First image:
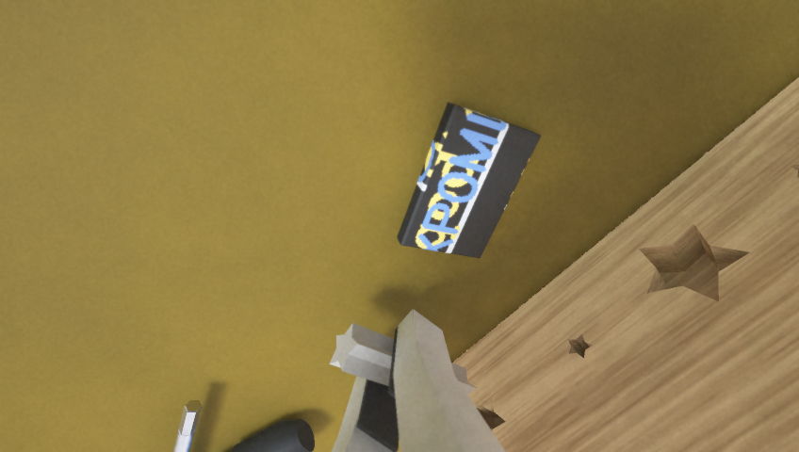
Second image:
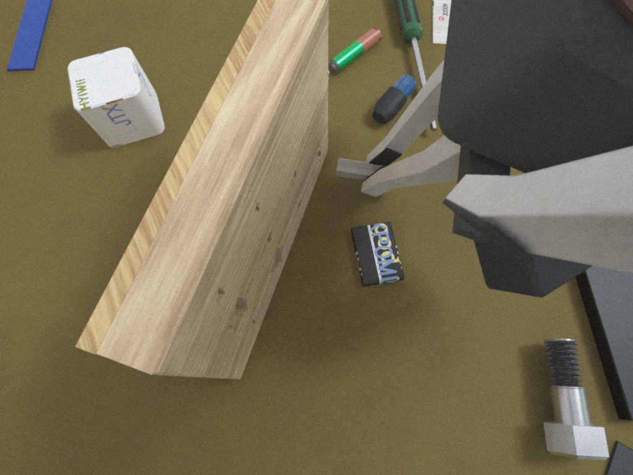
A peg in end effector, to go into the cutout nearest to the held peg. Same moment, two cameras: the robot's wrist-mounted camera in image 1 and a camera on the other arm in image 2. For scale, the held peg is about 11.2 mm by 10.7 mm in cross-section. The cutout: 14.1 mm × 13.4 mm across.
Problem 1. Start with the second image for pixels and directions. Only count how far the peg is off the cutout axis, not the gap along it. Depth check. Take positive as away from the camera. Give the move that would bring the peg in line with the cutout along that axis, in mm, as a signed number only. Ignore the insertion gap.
-2.3

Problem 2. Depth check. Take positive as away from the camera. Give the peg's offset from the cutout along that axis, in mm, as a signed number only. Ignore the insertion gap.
+2.3

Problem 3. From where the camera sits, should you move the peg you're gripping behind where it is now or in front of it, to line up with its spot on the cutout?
In front

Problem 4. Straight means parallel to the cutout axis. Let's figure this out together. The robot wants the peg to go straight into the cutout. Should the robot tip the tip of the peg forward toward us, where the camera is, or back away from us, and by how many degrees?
Back away from us, 3 degrees.

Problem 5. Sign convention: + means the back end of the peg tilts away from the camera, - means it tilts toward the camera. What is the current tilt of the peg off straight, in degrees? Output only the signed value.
+3

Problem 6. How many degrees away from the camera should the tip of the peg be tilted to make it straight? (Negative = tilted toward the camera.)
3°

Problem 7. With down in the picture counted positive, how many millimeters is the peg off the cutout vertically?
4.3 mm

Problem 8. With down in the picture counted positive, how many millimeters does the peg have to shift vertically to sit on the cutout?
-4.3 mm

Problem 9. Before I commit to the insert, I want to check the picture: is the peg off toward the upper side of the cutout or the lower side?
It's off toward the lower side in the picture.

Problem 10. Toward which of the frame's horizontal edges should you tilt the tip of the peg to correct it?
Toward the top edge
